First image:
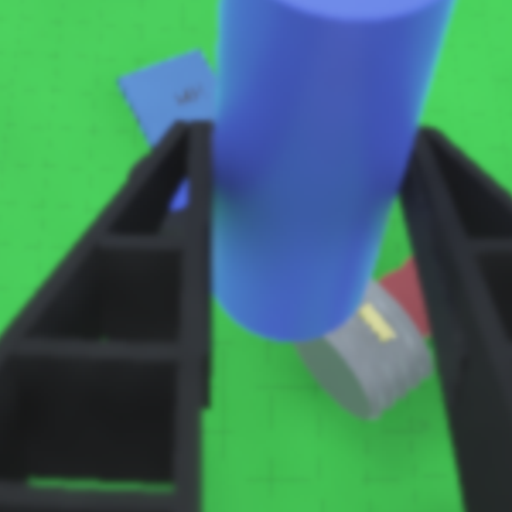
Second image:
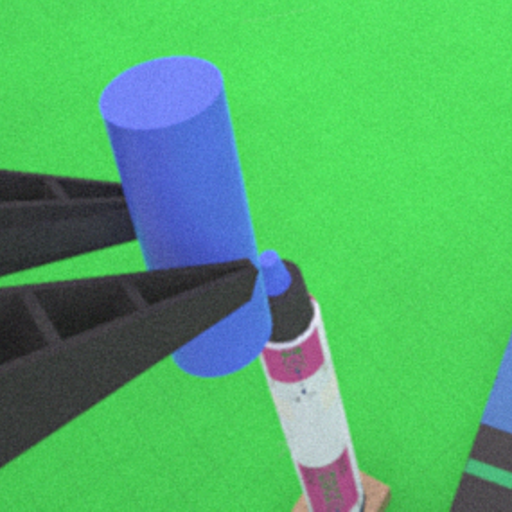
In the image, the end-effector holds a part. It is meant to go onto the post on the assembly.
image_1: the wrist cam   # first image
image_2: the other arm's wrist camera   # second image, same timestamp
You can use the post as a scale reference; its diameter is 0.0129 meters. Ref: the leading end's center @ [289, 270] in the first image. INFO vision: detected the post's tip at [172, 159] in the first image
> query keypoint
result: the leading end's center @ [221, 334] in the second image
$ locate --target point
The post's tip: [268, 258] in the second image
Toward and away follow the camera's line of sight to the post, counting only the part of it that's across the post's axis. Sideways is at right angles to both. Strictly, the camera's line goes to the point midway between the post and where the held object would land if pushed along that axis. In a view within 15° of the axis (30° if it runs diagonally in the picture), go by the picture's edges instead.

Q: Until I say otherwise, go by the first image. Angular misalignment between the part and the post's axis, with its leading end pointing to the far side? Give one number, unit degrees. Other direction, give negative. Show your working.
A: If it were straight, the part would be seen about 24° from end-on
It's seen about 27° from end-on
Its top leans 27 - 24 = 3° to the far side, so its leading end points to the near side
Final answer: -3
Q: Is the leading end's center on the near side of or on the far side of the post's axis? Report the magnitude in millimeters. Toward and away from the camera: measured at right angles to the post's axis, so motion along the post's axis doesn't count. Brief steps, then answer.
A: The first image: leading end at [289, 270], post at [172, 159]
The second image: leading end at [221, 334], post at [268, 258]
Let g be the gap along the axis, d the offset away from the first image's camera, and s the offset to the right in the first image
s ≈ 16.6 mm
In the first image it looks -10.6 mm out along the axis: 0.46 g + 0.88 d - 0.12 s = -10.6
In the second image it looks -9.8 mm out along the axis: 0.63 g + 0.1 d - 0.77 s = -9.8
Solving: g = 6.9 mm, d = -13.4 mm
Final answer: near side, 13.4 mm
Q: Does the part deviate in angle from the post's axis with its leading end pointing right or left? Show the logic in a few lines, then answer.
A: Leading end at [289, 270]
30 mm back along its center line: [315, 118]
If it were straight, that would be at [342, 144]
The difference has a component of 32.4 px left
At about 11.22 px/mm, that's 32.4 / 11.22 = 2.9 mm
Its top leans asin(2.9 / 30) = 6° that way, so its leading end points right
Final answer: right
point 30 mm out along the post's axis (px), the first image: [192, 22]
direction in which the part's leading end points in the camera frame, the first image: [-0.07, 0.64, 0.77]
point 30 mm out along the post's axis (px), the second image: [239, 156]
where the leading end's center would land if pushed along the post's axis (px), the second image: [229, 355]
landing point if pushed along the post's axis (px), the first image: [279, 291]
